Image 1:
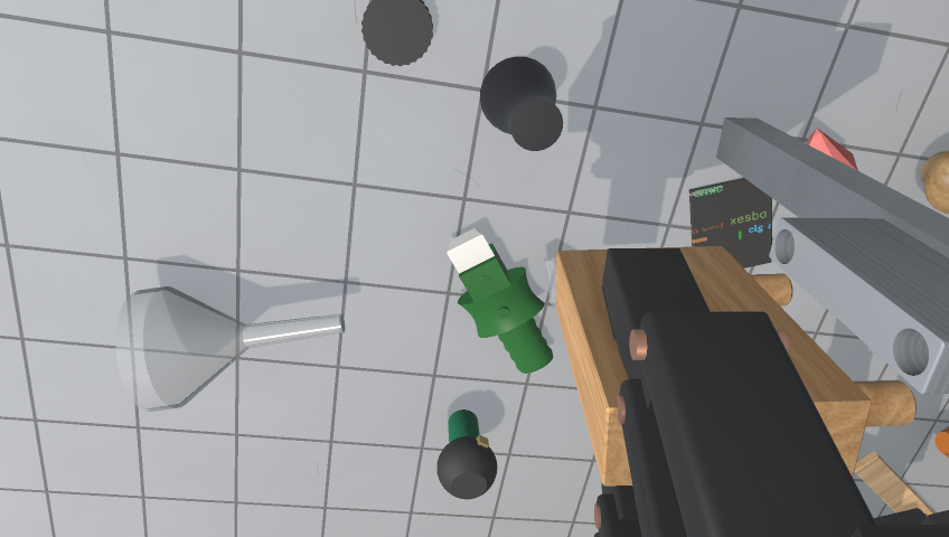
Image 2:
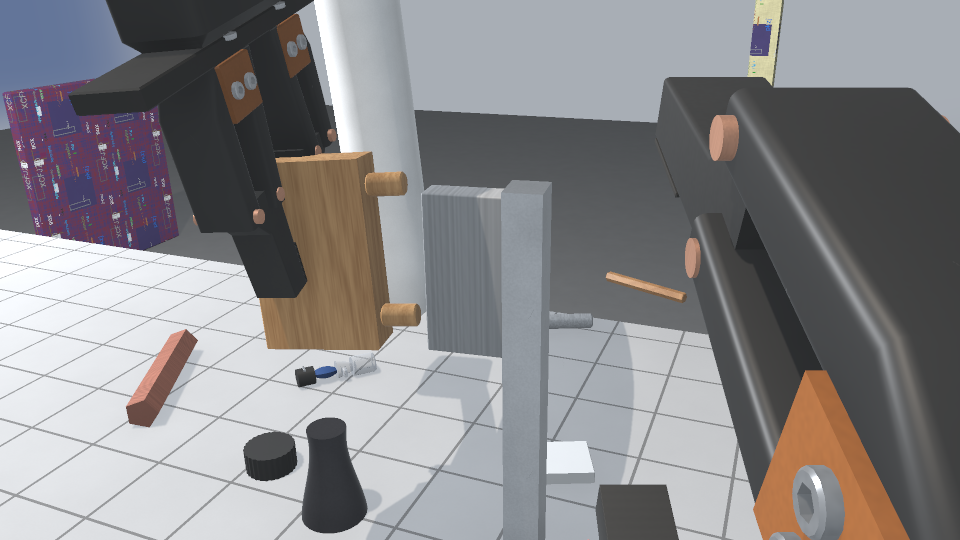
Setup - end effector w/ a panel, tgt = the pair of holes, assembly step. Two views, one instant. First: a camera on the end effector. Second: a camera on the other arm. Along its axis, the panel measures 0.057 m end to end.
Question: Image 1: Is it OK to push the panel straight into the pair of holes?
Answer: Not yet. Tilt the panel's back end 5.6 degrees to the near side, pivoting on its leading end. Turn it 3.3 degrees clockwise, as seen from its back end. Move the panel 10 mm toward the top of the picture and 4 mm to the far side. Then slide it straight in.

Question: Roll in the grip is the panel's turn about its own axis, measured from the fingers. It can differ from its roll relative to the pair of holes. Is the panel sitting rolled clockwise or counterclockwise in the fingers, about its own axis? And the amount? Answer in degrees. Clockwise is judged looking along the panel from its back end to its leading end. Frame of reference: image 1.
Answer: 15.3 degrees counterclockwise
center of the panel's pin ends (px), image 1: (835, 337)
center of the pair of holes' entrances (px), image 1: (838, 291)
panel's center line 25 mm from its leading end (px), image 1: (720, 340)
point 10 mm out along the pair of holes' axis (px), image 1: (796, 291)
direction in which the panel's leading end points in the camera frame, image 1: [1.00, -0.03, -0.01]
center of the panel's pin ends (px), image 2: (411, 251)
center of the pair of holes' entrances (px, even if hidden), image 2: (429, 269)
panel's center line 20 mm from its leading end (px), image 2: (357, 252)
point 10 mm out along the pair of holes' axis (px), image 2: (403, 266)
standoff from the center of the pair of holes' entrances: 4 mm
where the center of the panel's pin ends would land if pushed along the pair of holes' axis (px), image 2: (422, 251)
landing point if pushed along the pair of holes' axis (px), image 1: (853, 337)

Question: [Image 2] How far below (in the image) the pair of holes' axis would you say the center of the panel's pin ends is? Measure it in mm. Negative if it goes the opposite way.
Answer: -6

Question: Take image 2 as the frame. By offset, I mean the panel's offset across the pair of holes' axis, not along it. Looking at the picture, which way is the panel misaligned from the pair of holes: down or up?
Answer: Up

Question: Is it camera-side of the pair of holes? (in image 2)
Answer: Yes.

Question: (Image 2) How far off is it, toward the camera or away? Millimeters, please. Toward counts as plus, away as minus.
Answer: +9 mm
